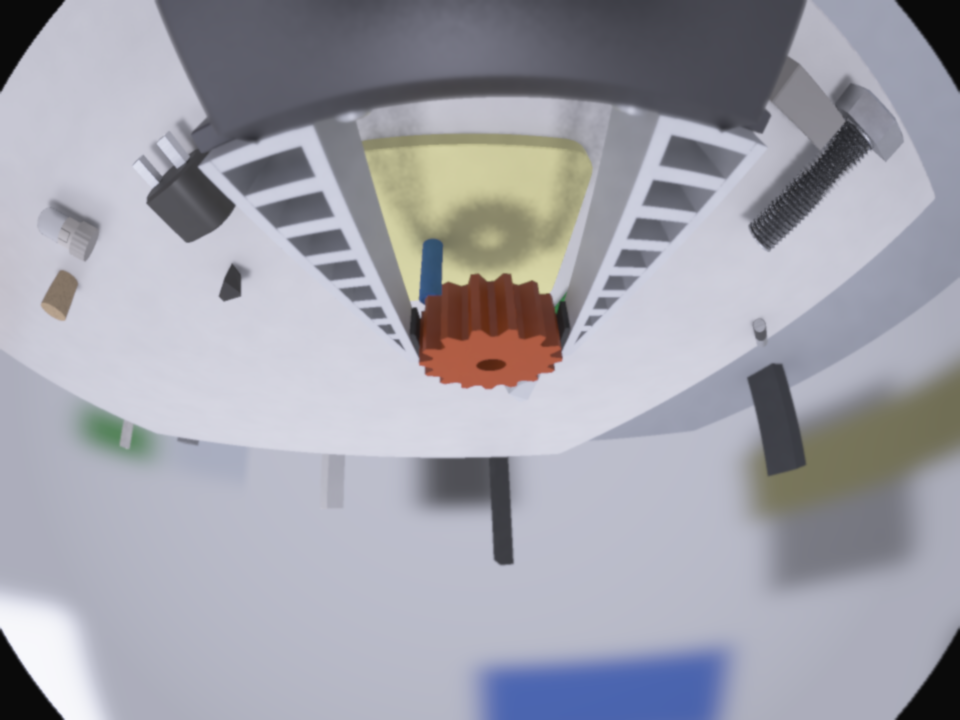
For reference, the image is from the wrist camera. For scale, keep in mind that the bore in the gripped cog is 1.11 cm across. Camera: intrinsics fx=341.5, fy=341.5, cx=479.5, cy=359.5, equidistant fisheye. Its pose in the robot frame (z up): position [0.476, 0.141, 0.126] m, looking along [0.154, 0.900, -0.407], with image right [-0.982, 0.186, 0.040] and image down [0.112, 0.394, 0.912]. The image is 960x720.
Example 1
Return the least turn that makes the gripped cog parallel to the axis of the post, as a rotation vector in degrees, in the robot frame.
[-1, 0, 0]
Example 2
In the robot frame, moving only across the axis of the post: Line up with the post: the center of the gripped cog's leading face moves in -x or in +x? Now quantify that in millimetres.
+x, 24.8 mm
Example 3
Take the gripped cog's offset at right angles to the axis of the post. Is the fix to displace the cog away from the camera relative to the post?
Yes
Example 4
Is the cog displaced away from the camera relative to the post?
No
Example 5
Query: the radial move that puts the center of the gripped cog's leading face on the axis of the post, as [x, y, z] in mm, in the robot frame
[24.8, 0.9, 0.0]
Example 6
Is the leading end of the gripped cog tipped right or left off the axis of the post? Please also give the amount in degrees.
0 degrees
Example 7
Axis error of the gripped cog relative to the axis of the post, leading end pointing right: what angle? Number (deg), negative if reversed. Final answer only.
0
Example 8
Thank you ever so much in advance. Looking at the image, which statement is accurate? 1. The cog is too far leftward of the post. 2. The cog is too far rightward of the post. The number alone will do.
2
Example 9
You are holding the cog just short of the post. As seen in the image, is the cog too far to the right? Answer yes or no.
Yes
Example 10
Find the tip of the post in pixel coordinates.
x=430, y=301
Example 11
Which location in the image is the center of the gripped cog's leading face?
x=488, y=314
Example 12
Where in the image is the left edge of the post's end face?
x=420, y=301
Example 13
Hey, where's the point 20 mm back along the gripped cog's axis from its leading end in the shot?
x=491, y=360
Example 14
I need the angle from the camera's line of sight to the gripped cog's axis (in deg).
58 degrees
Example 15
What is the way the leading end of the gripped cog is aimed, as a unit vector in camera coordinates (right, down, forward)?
[-0.04, -0.91, 0.42]
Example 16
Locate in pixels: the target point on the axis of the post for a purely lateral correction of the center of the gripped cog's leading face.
x=429, y=324
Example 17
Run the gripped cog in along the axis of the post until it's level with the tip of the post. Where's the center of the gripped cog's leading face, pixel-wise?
x=487, y=291
